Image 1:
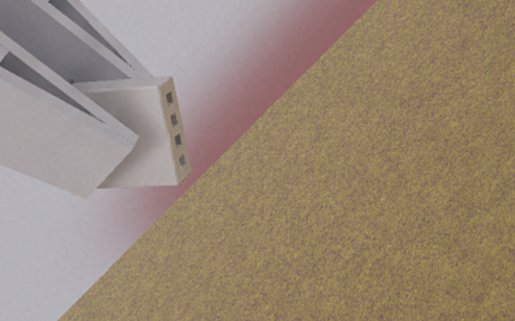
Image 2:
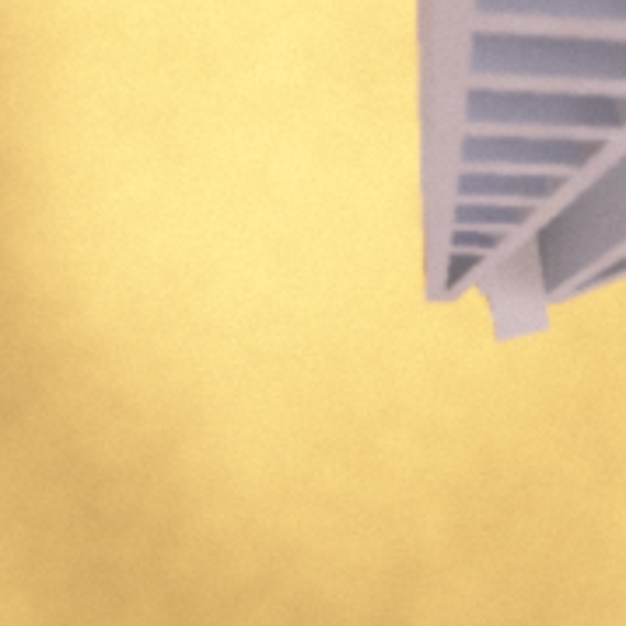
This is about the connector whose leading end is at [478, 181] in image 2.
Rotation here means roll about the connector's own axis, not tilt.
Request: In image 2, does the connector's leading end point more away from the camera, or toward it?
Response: Away
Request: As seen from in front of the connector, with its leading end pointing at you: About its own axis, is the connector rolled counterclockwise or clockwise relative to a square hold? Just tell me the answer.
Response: Clockwise
